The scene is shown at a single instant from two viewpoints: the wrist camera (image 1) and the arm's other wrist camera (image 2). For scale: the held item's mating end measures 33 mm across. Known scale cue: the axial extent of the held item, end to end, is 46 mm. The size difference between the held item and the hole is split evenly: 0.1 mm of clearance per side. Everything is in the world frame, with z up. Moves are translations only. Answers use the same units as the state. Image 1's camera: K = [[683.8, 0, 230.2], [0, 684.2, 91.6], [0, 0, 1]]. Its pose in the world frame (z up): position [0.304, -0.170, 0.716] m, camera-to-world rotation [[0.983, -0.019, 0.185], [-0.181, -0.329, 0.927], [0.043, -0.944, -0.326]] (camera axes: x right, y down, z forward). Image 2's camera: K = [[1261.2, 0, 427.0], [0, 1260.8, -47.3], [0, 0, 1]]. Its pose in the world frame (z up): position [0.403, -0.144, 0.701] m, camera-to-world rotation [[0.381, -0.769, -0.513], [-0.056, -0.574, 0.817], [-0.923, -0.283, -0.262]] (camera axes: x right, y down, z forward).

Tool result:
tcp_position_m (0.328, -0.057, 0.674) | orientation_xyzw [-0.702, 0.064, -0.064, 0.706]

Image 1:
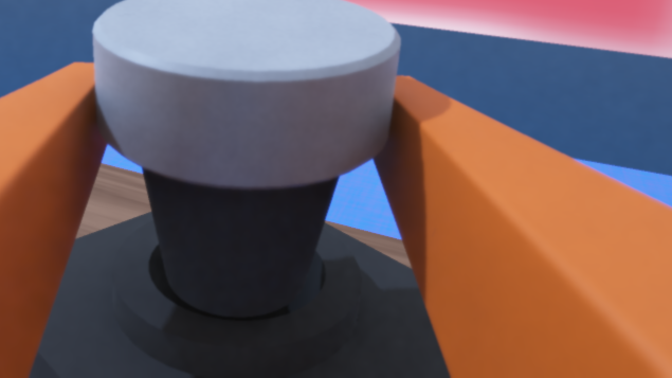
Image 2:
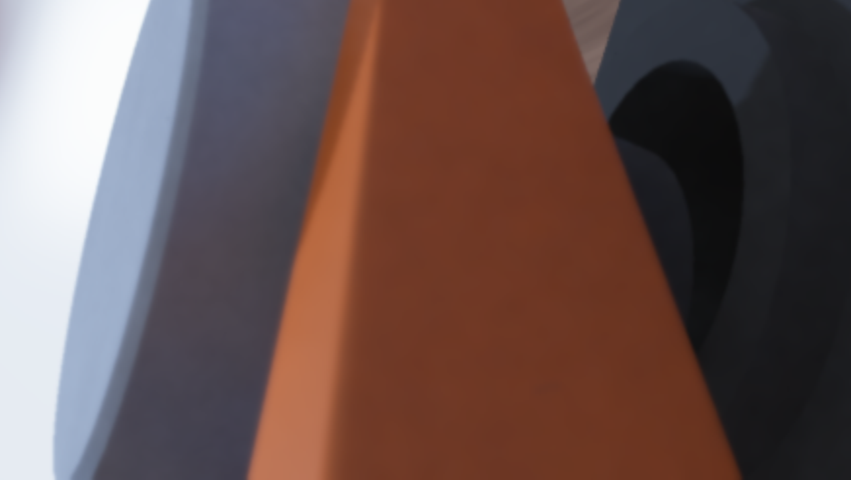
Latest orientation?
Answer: [-0.702, 0.064, -0.064, 0.706]
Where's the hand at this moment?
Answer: (0.328, -0.057, 0.674)
